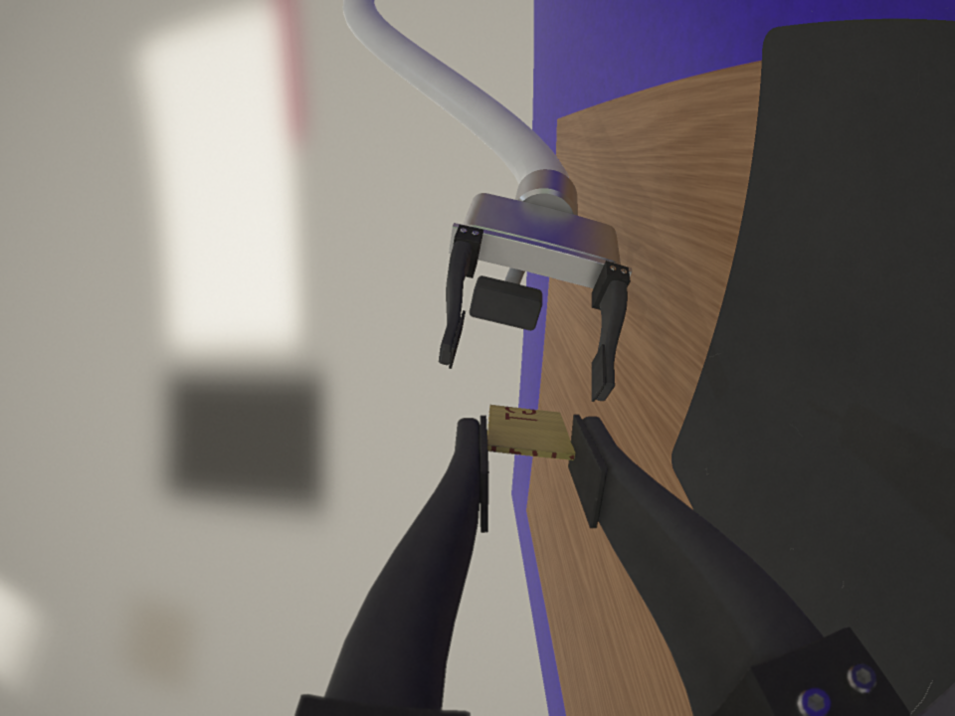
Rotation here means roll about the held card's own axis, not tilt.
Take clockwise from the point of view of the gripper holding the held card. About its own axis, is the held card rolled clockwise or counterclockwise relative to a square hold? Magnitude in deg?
6° clockwise
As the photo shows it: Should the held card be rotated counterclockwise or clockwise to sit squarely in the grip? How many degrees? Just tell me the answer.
6° counterclockwise
